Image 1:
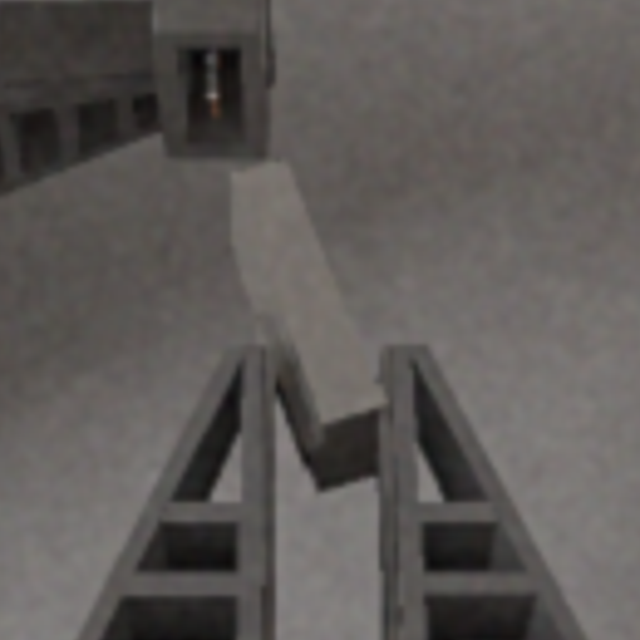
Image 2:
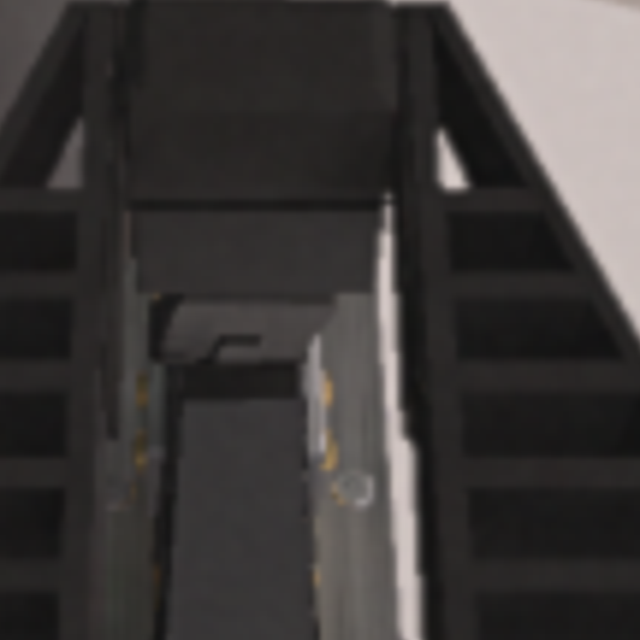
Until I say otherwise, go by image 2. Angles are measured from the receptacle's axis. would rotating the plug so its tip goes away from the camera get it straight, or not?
yes

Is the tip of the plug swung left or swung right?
It's swung right.

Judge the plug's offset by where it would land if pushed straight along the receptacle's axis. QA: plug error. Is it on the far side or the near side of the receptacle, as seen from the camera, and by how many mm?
Far side, 5 mm

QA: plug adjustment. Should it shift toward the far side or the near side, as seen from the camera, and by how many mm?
Near side, 5 mm

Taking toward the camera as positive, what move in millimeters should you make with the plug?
5 mm
